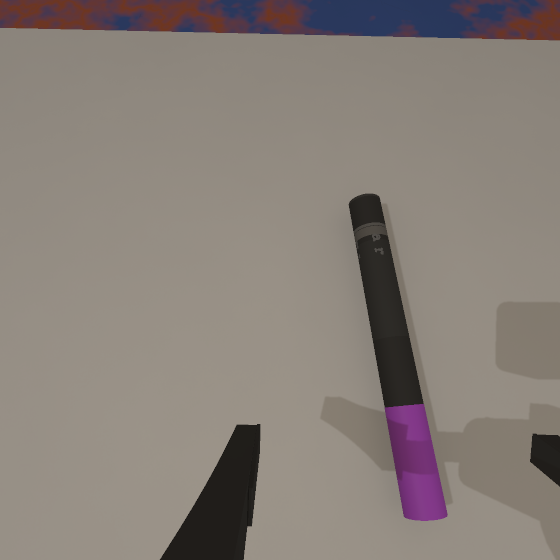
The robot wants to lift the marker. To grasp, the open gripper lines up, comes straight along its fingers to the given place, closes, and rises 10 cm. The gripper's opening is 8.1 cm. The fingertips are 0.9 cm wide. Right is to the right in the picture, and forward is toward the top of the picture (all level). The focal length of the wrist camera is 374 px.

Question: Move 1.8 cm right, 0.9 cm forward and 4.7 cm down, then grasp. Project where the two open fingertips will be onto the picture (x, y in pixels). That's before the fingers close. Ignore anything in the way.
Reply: (306, 410) and (496, 417)

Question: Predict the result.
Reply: It's held firmly, and lifts cleanly.

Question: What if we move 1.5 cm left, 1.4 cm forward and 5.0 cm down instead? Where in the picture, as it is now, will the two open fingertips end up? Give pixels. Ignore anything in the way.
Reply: (231, 399) and (417, 406)
